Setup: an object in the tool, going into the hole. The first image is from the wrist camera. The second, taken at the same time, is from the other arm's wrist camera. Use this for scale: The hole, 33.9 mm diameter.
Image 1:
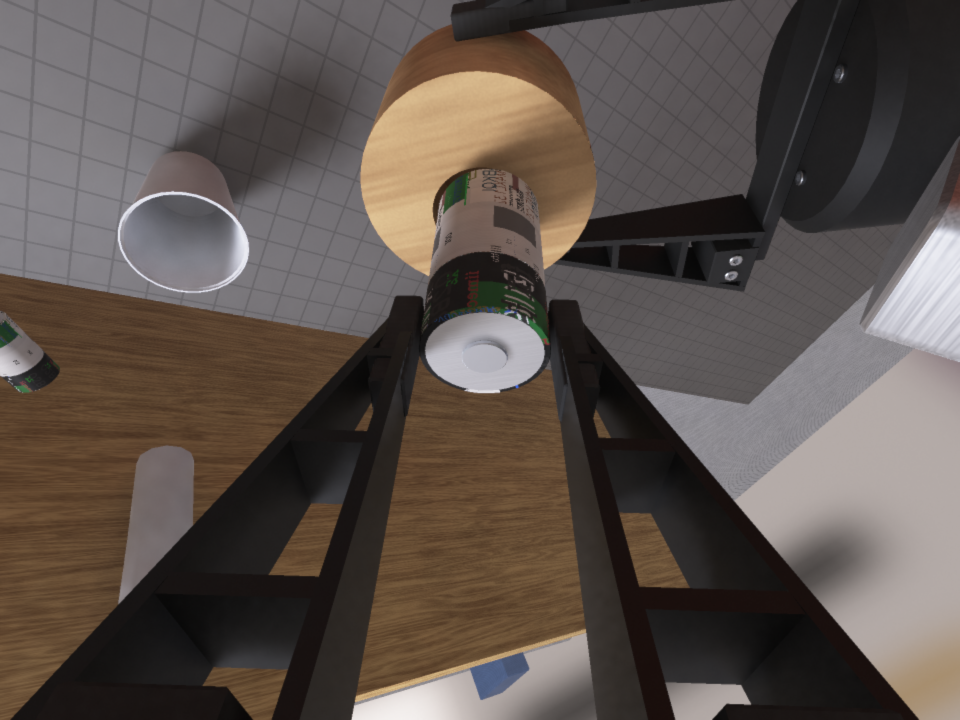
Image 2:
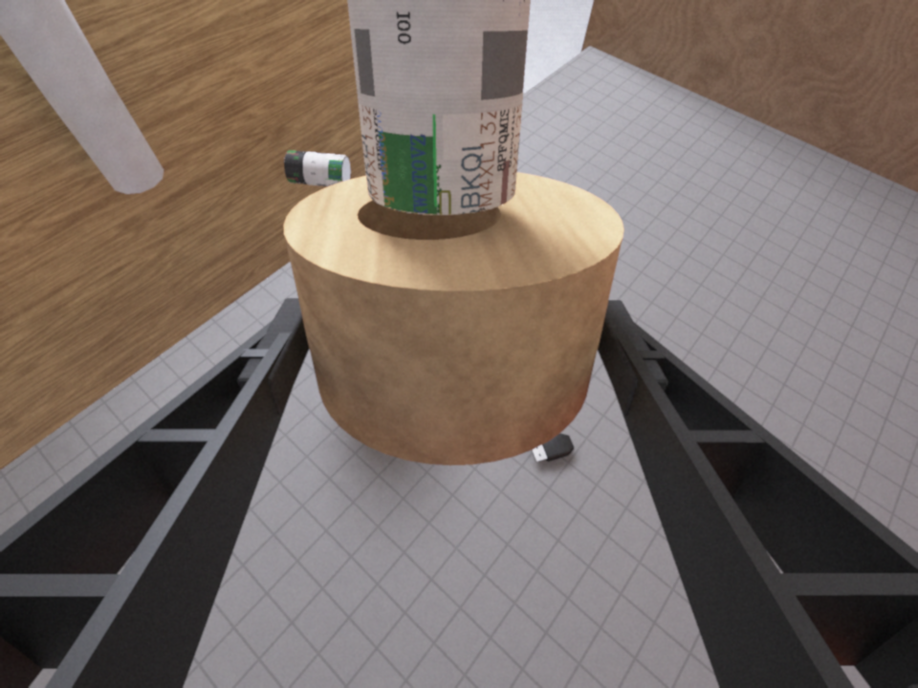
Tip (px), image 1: [488, 215]
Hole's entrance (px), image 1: [481, 214]
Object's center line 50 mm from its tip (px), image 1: [485, 323]
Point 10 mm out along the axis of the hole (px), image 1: [480, 231]
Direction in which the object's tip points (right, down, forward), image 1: [0.03, -0.77, 0.64]
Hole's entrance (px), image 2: [429, 211]
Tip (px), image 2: [441, 190]
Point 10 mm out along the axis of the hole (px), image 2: [428, 168]
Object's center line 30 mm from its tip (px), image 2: [439, 29]
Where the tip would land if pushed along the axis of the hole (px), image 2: [442, 216]
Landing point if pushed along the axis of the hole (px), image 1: [488, 205]
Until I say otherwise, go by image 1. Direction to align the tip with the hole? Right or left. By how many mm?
Left, 2 mm
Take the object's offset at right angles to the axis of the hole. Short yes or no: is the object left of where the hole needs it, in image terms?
No
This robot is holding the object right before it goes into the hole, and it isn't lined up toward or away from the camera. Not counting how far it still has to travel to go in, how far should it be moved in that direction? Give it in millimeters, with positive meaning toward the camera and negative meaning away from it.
-4 mm
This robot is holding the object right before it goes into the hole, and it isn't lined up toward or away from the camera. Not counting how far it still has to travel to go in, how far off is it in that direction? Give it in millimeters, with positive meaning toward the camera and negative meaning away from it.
+4 mm
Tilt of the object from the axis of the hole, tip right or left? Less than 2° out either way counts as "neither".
neither
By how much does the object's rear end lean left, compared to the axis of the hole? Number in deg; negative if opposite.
0
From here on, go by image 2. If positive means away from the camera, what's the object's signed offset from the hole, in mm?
-3 mm
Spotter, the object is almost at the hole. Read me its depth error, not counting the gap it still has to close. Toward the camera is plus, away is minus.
+3 mm
